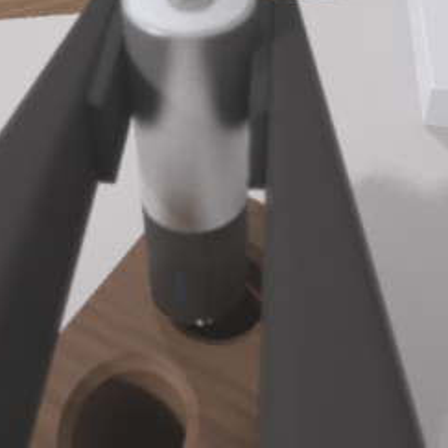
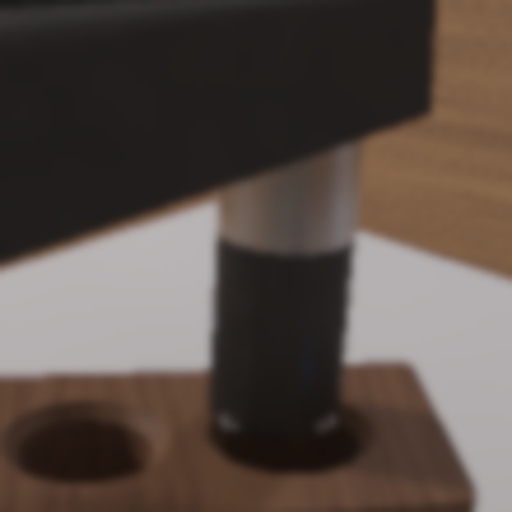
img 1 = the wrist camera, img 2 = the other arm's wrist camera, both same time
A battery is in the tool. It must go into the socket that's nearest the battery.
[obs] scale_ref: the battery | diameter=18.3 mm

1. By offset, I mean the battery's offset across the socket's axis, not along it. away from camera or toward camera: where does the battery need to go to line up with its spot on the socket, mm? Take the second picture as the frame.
toward camera, 3 mm
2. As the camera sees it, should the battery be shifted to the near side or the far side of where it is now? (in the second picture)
the near side
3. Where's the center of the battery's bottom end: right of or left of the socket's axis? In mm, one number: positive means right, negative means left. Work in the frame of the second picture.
-3
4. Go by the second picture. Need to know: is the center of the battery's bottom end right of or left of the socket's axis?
Left
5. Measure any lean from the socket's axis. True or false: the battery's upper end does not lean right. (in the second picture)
false
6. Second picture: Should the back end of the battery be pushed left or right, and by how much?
Left, 2.3°
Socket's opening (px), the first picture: (220, 286)
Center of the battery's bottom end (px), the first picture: (198, 281)
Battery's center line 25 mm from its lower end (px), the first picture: (195, 192)
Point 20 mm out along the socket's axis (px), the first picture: (220, 223)
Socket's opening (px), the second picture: (291, 432)
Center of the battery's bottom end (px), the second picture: (273, 409)
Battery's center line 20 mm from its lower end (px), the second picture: (283, 273)
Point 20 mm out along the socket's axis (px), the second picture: (296, 297)
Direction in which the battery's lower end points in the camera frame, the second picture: [-0.04, 0.96, 0.26]
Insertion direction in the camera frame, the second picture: [0.00, 0.96, 0.29]
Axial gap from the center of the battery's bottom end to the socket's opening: 2 mm
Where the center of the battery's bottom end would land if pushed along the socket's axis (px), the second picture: (273, 419)
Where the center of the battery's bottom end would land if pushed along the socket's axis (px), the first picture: (198, 285)
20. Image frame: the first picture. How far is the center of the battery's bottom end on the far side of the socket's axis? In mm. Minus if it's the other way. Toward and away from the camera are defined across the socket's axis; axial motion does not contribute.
1
